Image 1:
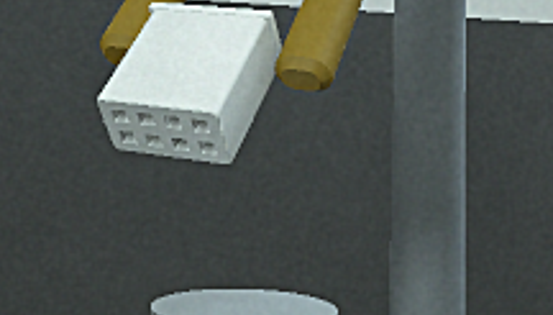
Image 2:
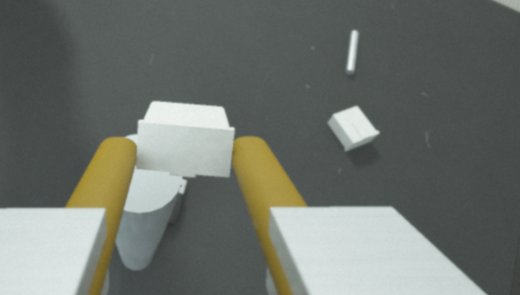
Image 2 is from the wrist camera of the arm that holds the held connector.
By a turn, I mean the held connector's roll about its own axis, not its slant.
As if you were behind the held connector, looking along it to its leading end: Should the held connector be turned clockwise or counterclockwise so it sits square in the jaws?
Counterclockwise
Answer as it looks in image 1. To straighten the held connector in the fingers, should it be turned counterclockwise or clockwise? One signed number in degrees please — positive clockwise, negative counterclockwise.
+4
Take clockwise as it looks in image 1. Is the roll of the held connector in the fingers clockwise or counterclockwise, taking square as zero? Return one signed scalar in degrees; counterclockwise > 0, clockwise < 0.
+4
